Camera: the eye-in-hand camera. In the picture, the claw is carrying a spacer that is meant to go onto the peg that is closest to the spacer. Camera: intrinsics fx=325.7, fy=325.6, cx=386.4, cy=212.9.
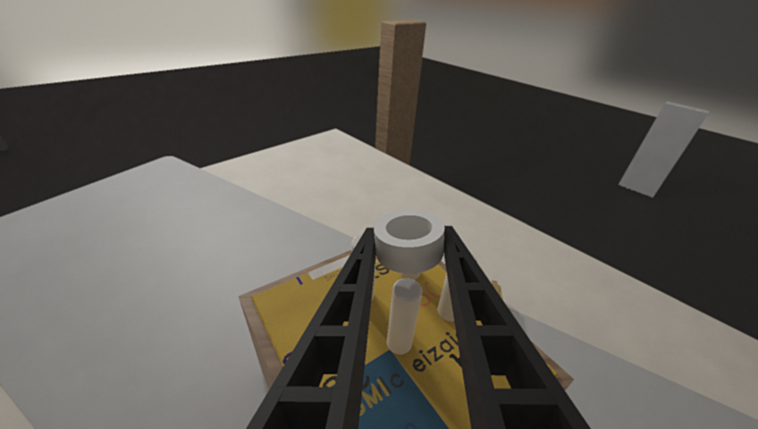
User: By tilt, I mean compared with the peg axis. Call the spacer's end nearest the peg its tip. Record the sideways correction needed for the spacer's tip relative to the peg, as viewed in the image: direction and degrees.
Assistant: Left, 8°
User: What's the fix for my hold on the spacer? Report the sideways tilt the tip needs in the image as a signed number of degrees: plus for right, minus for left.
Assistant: -8°
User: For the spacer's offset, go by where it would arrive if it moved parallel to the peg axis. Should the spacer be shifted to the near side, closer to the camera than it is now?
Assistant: Yes
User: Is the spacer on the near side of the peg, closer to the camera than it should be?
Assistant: No
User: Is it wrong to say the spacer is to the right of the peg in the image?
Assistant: Yes
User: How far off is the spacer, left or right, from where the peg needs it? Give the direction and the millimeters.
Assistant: 2 mm left
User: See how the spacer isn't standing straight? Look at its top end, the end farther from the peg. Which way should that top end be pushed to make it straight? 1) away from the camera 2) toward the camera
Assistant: 2
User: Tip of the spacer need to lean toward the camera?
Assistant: No
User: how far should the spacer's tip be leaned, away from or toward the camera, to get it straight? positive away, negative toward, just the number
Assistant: +6°
